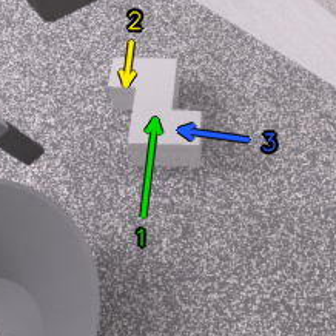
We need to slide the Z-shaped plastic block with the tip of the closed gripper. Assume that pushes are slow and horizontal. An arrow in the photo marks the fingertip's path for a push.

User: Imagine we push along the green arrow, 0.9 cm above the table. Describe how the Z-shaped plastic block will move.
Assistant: It slides along with almost no turn.
